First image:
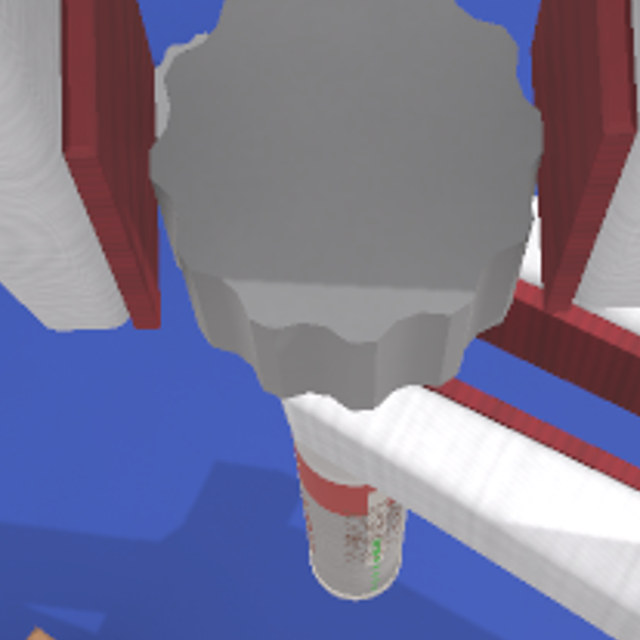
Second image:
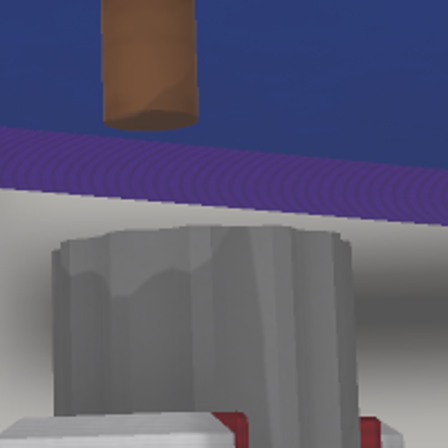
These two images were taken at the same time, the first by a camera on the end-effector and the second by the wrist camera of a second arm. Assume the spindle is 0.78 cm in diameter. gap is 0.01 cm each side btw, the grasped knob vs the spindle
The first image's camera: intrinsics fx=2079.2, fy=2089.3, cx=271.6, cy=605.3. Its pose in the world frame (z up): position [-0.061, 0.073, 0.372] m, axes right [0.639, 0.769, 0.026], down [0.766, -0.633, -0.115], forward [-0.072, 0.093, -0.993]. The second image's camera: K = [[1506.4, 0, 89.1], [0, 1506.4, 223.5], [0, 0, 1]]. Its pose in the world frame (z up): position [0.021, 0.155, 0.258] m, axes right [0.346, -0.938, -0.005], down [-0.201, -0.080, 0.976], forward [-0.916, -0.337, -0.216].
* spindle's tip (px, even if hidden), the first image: (353, 231)
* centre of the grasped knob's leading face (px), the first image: (348, 240)
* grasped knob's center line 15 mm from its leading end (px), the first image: (347, 167)
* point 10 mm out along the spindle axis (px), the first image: (353, 188)
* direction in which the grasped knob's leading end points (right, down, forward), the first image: [0.04, 0.12, 0.99]
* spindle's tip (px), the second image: (151, 121)
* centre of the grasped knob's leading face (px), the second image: (199, 247)
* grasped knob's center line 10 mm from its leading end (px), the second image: (204, 372)
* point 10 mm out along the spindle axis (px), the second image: (154, 241)
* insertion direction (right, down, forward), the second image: [-0.02, -0.99, 0.16]
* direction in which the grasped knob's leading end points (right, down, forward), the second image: [-0.02, -0.99, 0.16]
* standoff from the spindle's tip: 10.8 mm
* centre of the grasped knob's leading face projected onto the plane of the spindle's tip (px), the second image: (195, 115)
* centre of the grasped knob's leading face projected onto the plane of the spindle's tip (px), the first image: (349, 283)
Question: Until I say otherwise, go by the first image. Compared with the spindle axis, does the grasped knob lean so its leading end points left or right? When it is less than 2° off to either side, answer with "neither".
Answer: neither
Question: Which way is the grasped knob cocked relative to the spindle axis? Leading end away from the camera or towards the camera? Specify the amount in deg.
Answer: 0°
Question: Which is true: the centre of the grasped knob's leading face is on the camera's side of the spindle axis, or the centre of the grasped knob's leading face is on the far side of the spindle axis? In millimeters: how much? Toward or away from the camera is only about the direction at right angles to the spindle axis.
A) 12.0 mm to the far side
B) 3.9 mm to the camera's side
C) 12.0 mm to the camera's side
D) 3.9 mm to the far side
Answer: B
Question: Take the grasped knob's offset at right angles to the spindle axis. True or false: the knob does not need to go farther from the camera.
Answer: False
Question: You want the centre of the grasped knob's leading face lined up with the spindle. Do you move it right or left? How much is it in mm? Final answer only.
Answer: right, 0.3 mm
